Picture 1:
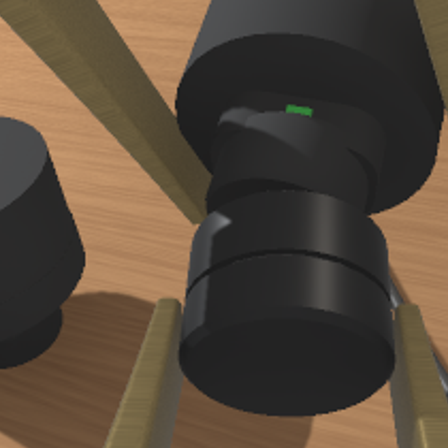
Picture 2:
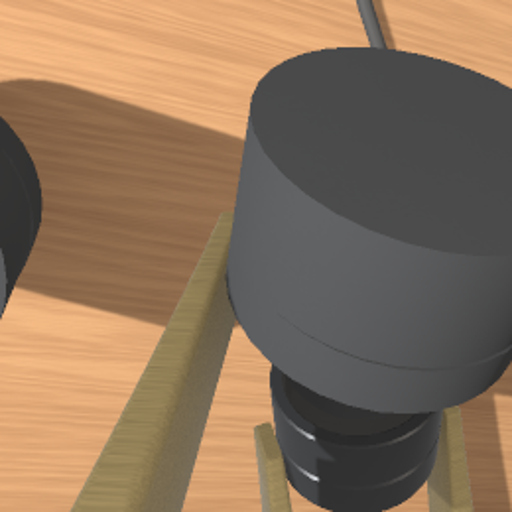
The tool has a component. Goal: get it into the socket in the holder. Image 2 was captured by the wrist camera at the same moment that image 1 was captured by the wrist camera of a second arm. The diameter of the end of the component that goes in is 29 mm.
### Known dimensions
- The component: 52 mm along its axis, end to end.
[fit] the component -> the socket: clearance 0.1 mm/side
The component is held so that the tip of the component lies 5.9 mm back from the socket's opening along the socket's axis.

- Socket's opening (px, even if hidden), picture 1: [289, 256]
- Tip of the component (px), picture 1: [279, 226]
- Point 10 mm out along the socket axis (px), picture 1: [290, 214]
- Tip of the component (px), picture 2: [351, 357]
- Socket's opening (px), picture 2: [358, 370]
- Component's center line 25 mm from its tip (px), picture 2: [383, 266]
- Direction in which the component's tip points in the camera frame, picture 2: [-0.24, 0.75, 0.61]
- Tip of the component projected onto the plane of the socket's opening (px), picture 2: [351, 377]
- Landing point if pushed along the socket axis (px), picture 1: [278, 252]

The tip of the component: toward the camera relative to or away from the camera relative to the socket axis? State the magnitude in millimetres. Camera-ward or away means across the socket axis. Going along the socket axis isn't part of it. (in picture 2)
1.7 mm toward

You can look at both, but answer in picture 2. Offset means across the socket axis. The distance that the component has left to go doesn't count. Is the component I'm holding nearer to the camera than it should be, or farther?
It's nearer than it should be.

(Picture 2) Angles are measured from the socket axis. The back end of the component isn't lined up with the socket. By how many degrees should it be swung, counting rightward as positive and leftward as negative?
-13°

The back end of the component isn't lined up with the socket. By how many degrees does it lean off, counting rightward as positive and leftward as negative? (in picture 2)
+13°

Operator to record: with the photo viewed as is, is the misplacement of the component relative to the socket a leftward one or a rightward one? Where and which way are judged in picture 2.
Leftward

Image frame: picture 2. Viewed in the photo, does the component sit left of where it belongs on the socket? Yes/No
Yes

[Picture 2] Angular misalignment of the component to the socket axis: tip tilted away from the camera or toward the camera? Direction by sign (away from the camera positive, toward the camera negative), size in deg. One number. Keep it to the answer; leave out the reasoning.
2

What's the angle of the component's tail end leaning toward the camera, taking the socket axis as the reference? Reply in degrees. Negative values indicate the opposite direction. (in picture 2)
2
